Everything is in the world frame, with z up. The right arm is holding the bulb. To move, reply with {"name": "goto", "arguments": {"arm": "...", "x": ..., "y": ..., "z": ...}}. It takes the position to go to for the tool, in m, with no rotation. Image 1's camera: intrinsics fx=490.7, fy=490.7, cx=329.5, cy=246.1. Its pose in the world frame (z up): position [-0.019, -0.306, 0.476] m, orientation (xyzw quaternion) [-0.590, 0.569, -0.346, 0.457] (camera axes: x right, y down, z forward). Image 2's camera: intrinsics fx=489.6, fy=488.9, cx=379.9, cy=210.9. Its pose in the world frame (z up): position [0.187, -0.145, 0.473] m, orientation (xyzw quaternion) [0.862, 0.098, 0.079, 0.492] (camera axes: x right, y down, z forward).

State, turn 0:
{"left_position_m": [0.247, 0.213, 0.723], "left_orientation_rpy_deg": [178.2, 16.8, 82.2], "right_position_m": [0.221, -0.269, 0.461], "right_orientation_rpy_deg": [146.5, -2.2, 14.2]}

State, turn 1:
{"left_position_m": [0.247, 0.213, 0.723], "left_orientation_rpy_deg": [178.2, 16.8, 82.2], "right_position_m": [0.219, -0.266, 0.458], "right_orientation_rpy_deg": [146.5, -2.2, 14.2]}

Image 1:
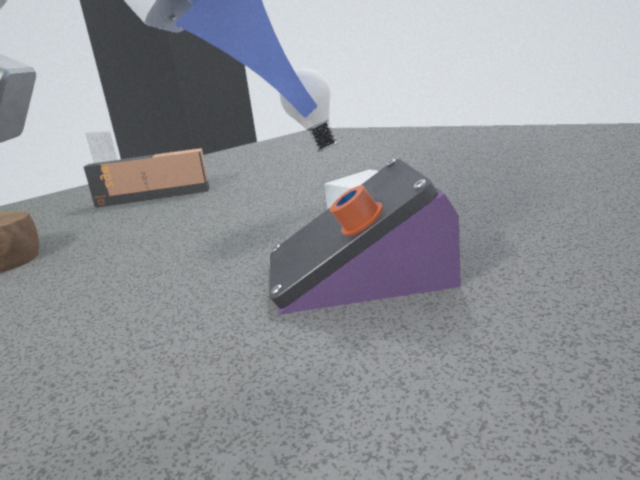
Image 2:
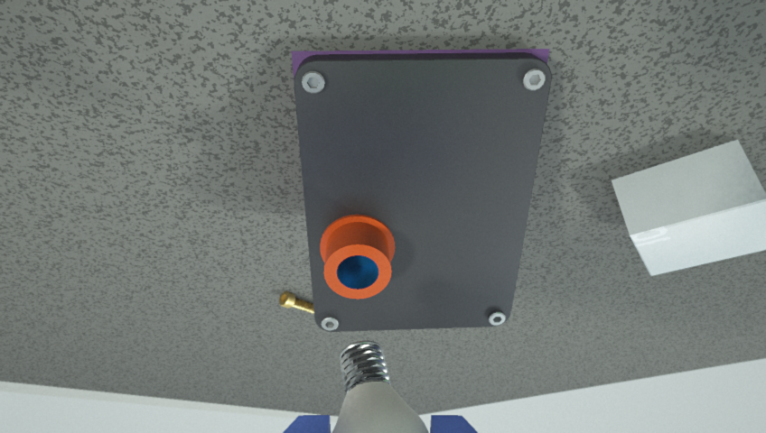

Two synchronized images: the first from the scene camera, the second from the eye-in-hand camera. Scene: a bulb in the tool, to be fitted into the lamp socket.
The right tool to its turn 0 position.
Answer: {"name": "goto", "arguments": {"arm": "right", "x": 0.221, "y": -0.269, "z": 0.461}}
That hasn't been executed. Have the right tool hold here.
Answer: {"name": "goto", "arguments": {"arm": "right", "x": 0.219, "y": -0.266, "z": 0.458}}
